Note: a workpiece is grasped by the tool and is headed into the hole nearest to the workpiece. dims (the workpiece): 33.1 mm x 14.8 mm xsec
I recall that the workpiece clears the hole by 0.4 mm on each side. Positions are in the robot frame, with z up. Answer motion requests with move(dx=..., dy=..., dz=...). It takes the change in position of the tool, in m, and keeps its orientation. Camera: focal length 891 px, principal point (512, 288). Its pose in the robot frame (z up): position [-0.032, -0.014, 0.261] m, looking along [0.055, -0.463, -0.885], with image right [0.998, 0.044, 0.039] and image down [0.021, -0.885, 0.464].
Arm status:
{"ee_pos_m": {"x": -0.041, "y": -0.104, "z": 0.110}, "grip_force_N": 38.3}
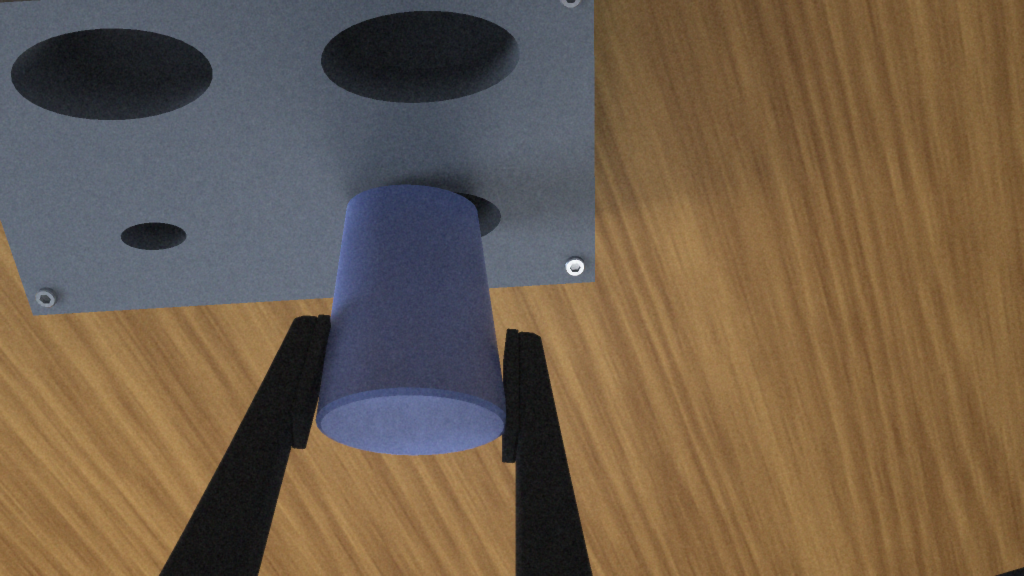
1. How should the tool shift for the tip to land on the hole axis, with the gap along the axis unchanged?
move(dx=0.006, dy=-0.004, dz=0.000)
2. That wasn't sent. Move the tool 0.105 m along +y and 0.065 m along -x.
move(dx=-0.065, dy=0.105, dz=0.000)
